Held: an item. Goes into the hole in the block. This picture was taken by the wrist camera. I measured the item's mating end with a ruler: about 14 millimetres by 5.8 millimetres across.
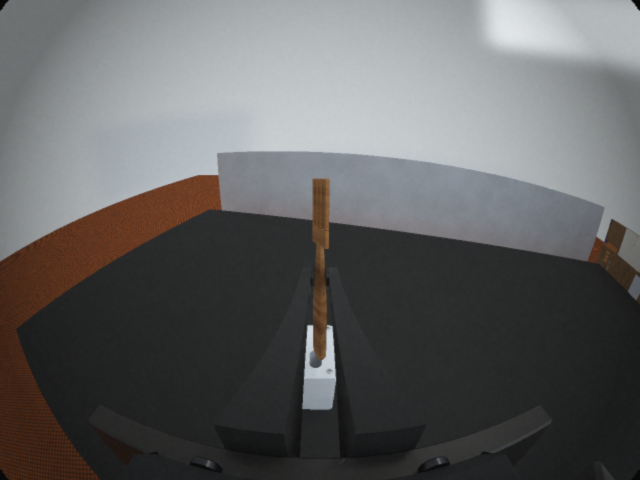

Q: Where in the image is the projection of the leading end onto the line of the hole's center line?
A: (315, 351)

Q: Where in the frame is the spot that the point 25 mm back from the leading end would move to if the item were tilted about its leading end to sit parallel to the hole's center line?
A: (320, 333)

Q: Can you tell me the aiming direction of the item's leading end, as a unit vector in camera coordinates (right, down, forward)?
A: [0.00, 0.97, 0.25]

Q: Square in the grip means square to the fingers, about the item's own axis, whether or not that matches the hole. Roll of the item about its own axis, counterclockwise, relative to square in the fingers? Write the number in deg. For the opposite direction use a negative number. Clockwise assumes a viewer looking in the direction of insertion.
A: 24

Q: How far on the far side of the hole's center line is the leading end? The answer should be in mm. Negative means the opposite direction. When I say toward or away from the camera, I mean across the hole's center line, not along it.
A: -5.2

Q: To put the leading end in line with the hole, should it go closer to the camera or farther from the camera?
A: Farther

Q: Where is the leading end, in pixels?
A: (319, 356)

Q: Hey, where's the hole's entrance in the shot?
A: (315, 358)

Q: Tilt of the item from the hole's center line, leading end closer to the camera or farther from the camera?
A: Closer

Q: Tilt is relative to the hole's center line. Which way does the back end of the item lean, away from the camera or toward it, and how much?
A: Away from the camera, 10 degrees.

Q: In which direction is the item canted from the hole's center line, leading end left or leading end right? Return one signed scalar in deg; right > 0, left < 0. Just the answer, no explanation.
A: 1

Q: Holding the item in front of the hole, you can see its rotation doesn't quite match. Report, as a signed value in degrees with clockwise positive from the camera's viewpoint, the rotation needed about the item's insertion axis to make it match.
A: +24 degrees

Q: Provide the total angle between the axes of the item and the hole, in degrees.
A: 10
